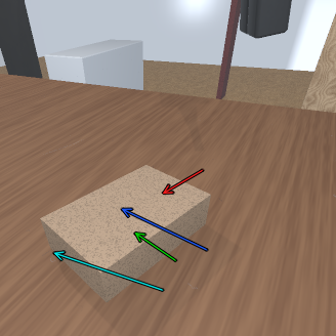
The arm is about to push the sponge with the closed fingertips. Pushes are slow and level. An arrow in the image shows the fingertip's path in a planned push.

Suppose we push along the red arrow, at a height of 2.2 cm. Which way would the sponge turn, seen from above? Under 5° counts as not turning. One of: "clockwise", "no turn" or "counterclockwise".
no turn
